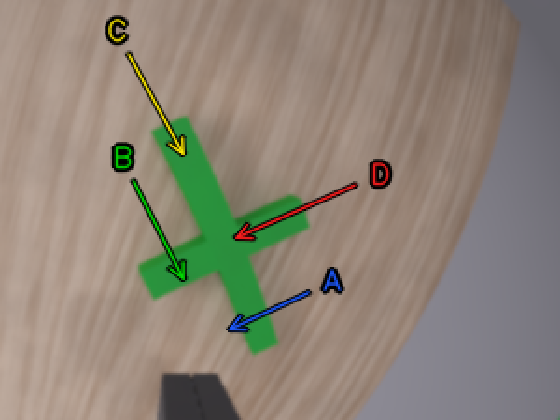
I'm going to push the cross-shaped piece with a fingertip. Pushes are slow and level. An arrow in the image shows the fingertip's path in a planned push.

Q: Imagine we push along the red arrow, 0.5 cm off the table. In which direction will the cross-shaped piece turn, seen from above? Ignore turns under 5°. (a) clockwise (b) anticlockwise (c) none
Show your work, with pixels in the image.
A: The push goes from (355, 185) to (236, 237).
In the image, it goes mostly left.
The center of mass is at (225, 244).
The push's line passes through the center of mass.
Pushing left, through the center of mass, slides it with almost no turn.
Answer: c
